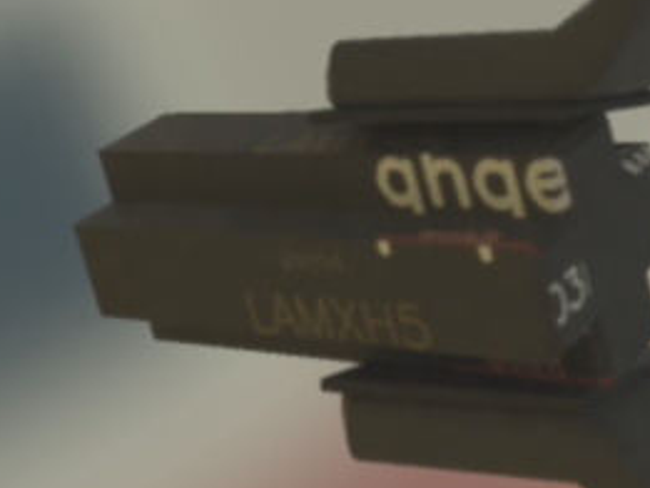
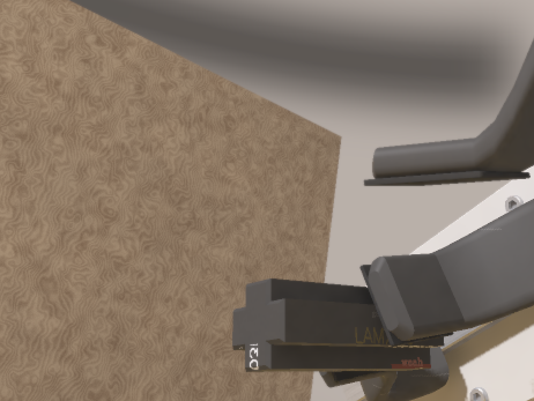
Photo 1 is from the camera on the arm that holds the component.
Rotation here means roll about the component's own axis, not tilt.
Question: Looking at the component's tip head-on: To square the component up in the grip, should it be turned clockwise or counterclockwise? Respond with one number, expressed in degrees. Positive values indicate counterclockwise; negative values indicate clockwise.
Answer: 19
